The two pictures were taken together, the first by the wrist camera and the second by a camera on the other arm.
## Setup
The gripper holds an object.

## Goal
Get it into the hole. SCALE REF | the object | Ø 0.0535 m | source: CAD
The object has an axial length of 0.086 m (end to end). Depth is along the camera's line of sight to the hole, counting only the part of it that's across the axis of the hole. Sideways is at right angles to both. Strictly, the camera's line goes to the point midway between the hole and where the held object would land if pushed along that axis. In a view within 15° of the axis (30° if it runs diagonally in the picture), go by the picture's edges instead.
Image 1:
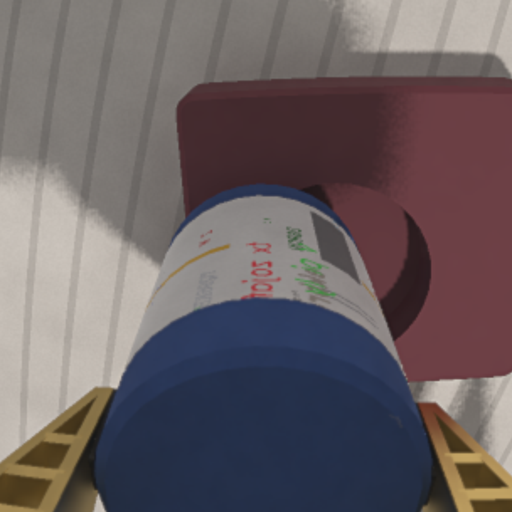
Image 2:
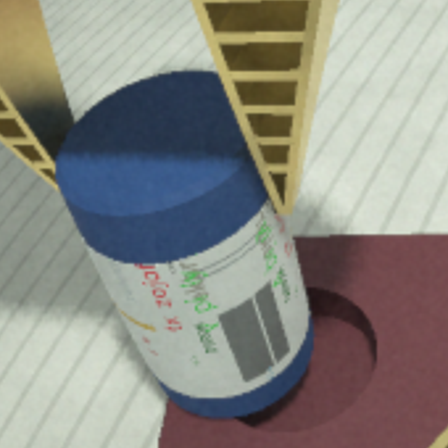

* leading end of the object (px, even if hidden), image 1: (262, 276)
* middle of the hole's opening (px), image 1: (333, 278)
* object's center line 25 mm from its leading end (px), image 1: (263, 318)
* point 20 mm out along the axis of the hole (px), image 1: (339, 312)
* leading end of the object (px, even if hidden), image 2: (233, 347)
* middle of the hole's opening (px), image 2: (291, 355)
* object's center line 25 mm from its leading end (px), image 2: (214, 297)
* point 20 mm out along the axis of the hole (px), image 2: (277, 316)
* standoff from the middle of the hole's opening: 0.11 cm
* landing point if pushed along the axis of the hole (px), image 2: (234, 349)
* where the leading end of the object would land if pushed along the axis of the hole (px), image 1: (263, 275)

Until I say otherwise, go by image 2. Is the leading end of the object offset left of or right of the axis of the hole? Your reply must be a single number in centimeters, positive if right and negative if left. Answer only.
-1.61

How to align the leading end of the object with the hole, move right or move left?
right

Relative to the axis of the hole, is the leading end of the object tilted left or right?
left

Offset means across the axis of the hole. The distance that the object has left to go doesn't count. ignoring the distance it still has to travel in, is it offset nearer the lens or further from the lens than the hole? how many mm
further from the lens, 10.8 mm

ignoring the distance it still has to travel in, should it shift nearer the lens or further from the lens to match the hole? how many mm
nearer the lens, 10.8 mm
